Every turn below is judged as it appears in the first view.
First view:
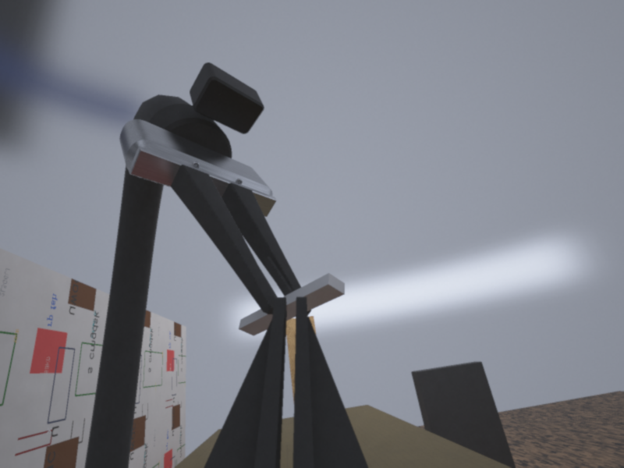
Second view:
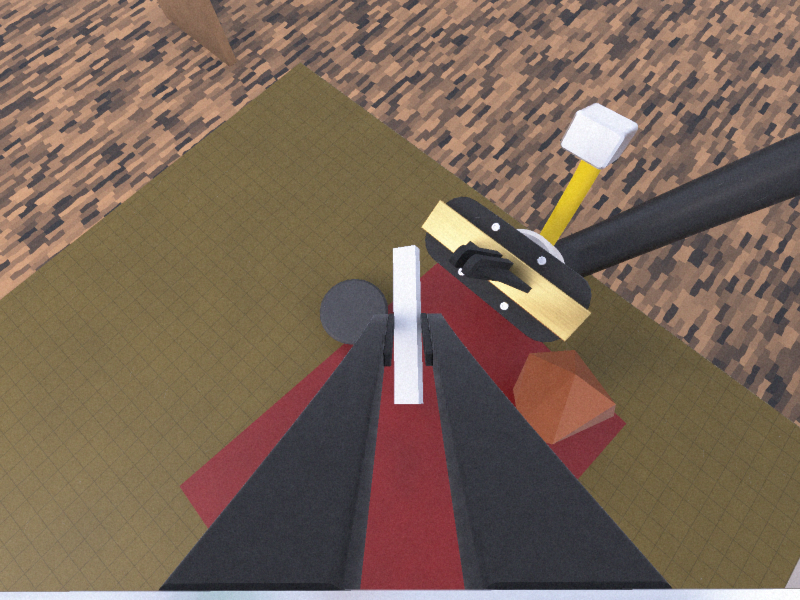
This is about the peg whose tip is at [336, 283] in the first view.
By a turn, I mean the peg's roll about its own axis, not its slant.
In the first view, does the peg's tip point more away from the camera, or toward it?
toward
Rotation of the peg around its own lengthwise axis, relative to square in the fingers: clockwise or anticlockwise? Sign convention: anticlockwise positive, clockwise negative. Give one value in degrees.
-21
